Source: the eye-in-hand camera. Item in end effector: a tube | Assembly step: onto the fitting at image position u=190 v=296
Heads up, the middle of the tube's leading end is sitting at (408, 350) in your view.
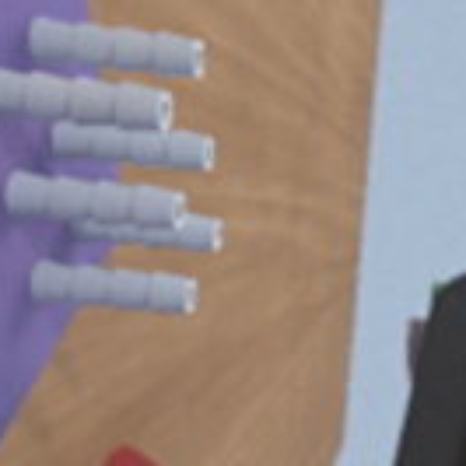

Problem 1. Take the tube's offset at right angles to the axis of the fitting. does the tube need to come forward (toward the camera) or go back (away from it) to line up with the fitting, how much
forward, 11.8 mm
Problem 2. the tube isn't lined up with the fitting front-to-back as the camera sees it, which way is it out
back, away from the camera
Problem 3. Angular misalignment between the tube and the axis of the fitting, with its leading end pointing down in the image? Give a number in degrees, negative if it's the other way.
+5
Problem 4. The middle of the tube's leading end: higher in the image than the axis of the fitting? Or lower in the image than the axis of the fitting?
Lower
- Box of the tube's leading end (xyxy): [406, 318, 410, 383]
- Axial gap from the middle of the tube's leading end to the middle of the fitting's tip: 25.0 mm
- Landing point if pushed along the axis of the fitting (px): (212, 332)
